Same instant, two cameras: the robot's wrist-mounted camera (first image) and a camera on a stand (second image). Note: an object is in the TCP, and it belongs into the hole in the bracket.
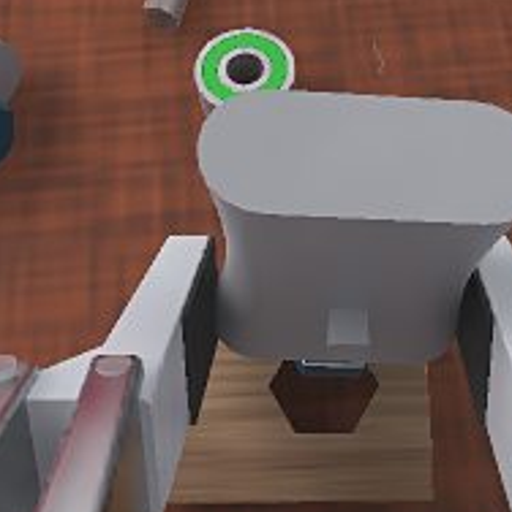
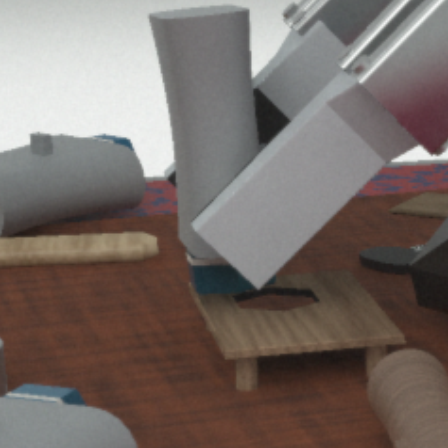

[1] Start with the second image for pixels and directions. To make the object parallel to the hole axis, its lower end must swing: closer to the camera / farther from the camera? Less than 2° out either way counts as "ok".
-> farther
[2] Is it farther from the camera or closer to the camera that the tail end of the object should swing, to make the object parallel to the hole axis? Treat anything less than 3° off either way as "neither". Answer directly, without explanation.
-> closer
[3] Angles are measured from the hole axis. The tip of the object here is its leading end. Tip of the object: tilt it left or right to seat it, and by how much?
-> Left by 4.6°
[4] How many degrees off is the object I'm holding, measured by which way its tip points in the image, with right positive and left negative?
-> 4.6°
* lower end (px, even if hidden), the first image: (330, 333)
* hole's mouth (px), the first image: (323, 385)
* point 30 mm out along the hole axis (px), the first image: (321, 340)
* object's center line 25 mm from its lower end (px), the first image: (343, 281)
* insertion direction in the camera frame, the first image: [0.00, 0.41, 0.91]
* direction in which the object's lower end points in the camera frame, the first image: [-0.10, 0.47, 0.88]
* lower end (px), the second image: (233, 285)
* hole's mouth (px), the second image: (276, 298)
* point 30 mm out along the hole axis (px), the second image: (270, 178)
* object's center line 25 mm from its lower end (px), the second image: (220, 183)
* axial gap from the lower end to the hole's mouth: 4 mm
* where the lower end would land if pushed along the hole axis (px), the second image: (234, 300)
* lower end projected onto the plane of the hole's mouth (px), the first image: (330, 338)
